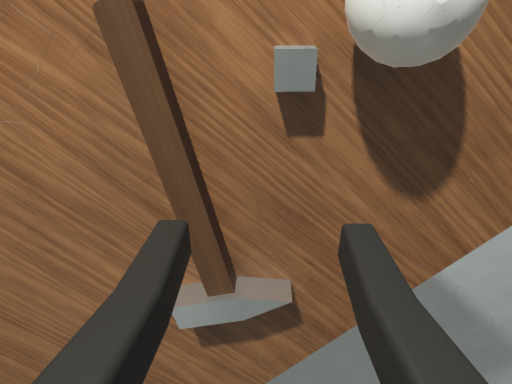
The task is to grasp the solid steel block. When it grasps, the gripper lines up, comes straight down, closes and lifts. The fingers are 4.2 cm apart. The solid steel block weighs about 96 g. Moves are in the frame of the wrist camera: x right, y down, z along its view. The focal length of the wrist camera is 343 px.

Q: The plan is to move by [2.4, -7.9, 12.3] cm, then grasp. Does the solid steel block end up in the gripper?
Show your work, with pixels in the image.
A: Open fingertips: [264, 88] and [329, 89]
Their height above the table: 1.2 cm
Way in: clear.
The fingers overlap it by 0.8 cm from their tips.
Width at the pads: 2.4 cm
Once gripped, the pads press on it head-on.
Weight: about 96 g
Center of mass: [294, 68], 1.1 cm horizontally from the middle of where it's gripped
The pads can hold that.
Answer: Yes.

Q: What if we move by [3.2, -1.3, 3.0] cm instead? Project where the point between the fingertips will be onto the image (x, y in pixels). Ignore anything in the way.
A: [349, 194]

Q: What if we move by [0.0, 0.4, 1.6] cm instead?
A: [263, 246]
